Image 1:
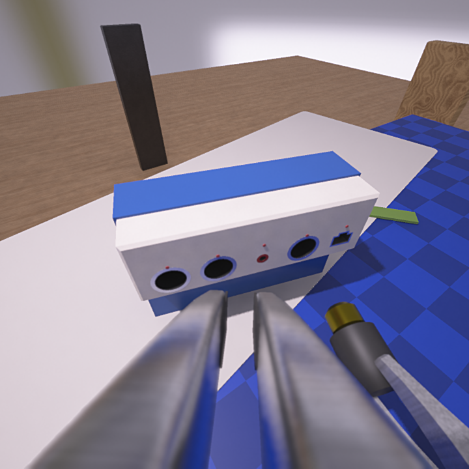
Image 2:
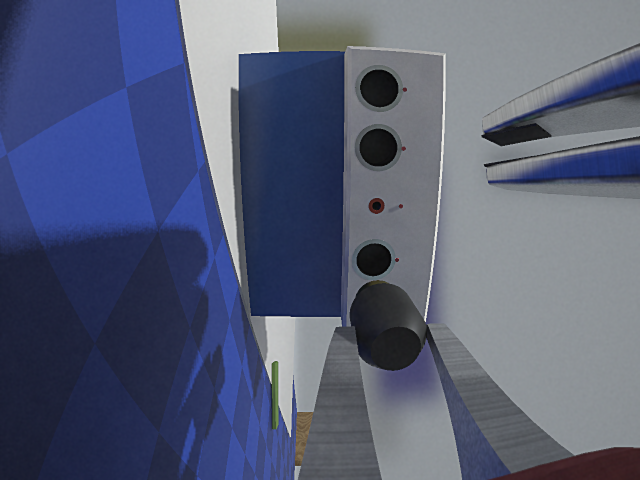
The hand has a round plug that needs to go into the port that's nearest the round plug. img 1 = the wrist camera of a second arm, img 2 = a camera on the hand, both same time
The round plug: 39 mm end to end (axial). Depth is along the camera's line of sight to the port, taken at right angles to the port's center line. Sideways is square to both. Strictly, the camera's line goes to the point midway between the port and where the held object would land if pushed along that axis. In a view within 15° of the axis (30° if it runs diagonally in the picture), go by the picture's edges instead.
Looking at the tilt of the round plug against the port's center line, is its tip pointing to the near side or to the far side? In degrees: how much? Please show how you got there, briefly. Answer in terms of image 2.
If it were straight, the round plug would be seen about 29° from end-on
It's seen about 24° from end-on
Its tail end leans 29 - 24 = 5° to the near side, so its tip points to the far side
Answer: 5° to the far side

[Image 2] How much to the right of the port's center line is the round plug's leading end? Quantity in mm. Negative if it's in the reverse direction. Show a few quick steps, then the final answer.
Tip at (375, 298), port at (373, 260)
Gap along the axis ≈ 38.8 mm
Pushed straight in, it lands at (363, 260)
Its miss has a component of 9.8 px left
Scale that way ≈ 2.08 px/mm
Offset = 9.8 / 2.08 = 4.7 mm
Answer: -4.7

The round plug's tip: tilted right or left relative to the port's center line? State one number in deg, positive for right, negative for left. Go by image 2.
-2
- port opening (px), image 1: (303, 248)
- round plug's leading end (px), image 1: (337, 307)
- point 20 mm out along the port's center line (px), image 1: (320, 274)
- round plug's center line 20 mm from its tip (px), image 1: (358, 345)
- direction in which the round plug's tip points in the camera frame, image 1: [-0.19, -0.68, 0.71]
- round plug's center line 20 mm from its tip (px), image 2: (384, 320)
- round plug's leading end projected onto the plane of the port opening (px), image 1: (302, 254)
